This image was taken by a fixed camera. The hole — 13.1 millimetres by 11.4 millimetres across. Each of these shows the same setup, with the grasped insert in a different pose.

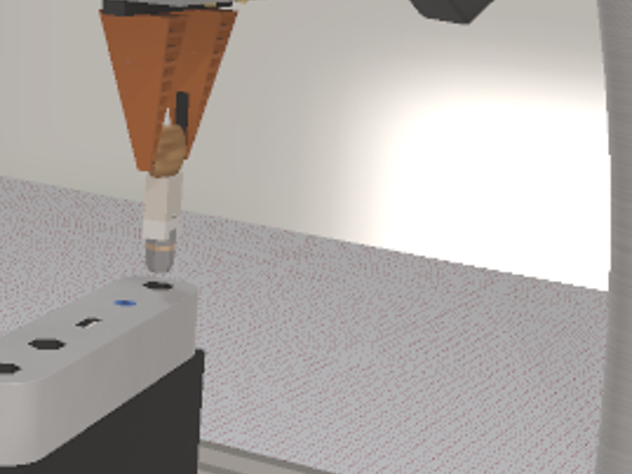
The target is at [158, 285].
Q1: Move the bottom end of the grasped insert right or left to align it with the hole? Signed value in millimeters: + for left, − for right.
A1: 0.0
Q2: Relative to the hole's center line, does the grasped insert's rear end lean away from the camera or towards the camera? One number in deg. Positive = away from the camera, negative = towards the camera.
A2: 0
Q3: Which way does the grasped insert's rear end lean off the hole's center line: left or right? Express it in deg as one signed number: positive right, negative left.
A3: 0
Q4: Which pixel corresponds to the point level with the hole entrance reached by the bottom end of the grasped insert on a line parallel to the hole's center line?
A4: [158, 285]

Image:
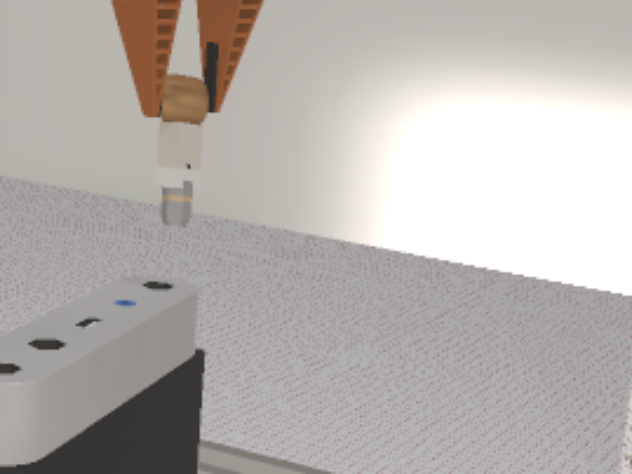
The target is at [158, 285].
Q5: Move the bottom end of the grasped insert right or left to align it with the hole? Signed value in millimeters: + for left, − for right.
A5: 5.1
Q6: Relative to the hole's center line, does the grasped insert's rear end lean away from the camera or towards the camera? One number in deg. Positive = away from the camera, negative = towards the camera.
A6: 12
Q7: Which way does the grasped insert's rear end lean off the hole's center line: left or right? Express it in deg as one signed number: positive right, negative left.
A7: 0
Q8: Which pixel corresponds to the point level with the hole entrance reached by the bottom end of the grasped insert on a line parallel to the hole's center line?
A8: [171, 295]

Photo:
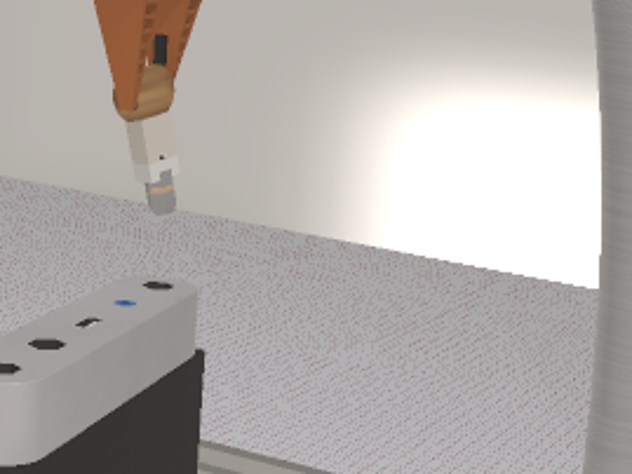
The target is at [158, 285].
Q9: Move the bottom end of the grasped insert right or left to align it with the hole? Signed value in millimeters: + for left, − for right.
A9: 0.5
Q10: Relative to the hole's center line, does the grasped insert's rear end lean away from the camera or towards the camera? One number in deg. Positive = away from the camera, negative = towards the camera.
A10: -4
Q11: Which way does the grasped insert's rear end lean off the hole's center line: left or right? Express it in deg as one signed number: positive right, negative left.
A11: -12
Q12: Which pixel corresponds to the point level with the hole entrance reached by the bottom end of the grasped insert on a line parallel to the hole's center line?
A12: [159, 284]
